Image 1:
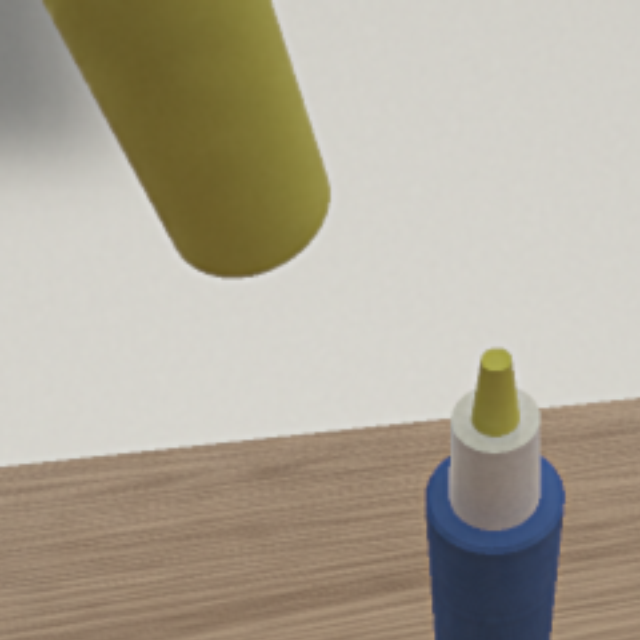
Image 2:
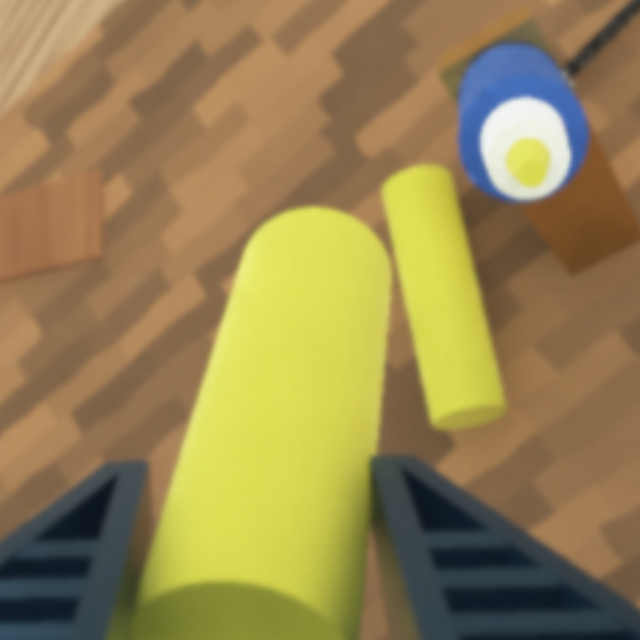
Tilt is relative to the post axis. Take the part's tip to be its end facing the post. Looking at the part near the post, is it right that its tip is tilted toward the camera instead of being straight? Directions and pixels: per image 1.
No

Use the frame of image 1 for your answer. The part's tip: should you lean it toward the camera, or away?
toward

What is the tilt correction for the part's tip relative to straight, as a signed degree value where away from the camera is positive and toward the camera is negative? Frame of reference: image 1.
-10°

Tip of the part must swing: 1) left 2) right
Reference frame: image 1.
1

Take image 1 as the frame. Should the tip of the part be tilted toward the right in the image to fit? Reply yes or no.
no

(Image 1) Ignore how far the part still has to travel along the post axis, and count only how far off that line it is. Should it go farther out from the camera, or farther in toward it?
Farther in toward the camera, 8.8 mm.

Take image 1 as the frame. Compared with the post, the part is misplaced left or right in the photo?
Left

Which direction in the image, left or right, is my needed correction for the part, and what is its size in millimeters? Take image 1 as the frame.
Right, 22.8 mm

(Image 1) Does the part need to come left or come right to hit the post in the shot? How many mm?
Right, 22.8 mm
